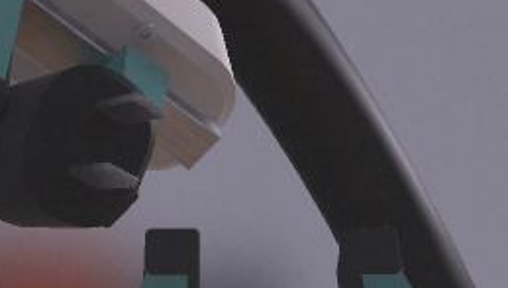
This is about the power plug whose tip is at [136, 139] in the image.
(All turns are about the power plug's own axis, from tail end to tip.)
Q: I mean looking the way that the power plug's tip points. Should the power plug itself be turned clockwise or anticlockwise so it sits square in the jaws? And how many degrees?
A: 6° anticlockwise

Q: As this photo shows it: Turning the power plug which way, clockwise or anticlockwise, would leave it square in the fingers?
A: clockwise

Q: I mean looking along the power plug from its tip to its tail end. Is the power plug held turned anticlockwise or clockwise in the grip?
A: anticlockwise

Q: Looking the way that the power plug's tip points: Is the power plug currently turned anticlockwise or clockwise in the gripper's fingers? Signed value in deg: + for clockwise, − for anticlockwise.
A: 6
